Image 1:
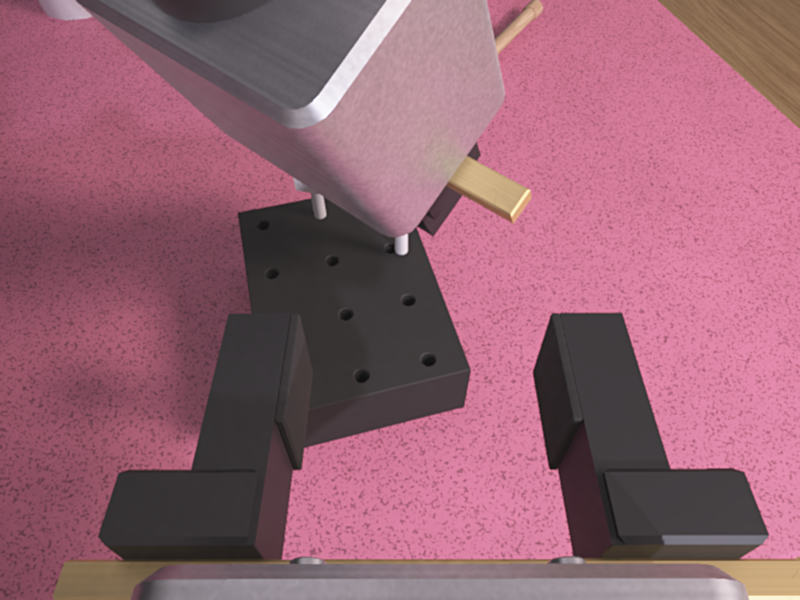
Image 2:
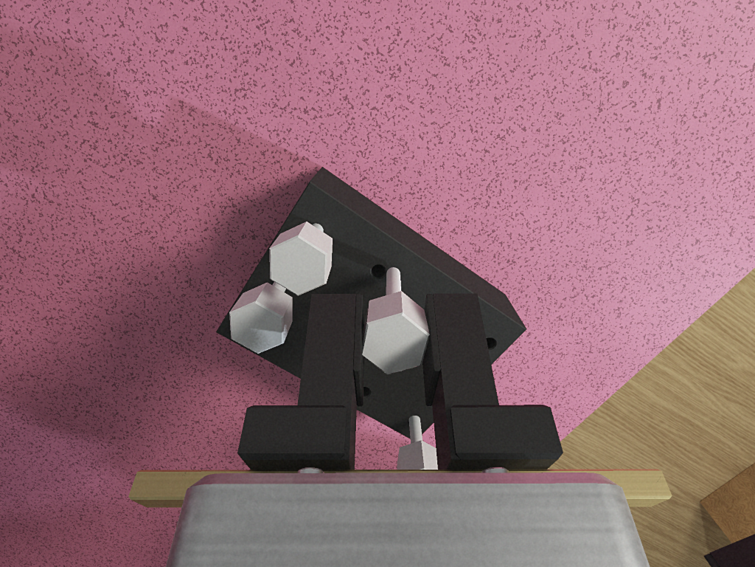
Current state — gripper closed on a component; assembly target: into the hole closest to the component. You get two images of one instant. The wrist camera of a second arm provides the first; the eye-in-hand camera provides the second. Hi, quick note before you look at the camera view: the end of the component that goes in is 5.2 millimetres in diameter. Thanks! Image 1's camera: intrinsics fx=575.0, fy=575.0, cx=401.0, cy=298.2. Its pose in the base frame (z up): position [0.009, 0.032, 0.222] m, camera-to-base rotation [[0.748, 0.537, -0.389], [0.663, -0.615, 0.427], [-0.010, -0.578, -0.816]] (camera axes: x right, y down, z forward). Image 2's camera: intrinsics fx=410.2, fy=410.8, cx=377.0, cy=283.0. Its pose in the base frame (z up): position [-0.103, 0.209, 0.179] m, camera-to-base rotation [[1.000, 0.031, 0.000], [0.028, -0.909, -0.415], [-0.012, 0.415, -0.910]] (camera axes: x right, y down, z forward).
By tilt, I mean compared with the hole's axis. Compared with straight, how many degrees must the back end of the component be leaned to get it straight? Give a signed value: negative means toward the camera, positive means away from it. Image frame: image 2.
+2°
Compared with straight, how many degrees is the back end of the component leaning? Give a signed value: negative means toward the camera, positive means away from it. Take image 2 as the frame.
-2°
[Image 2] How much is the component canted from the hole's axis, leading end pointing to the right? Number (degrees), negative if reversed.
1
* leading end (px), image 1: [401, 250]
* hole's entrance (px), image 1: [390, 248]
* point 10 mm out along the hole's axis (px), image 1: [390, 232]
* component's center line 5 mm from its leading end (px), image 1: [401, 242]
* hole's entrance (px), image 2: [378, 271]
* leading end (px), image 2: [393, 273]
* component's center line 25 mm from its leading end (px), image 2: [393, 301]
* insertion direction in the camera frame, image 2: [0.01, -0.42, 0.91]
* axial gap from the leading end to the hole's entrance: 2 mm
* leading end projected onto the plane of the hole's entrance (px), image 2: [393, 270]
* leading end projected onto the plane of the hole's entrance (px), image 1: [401, 254]
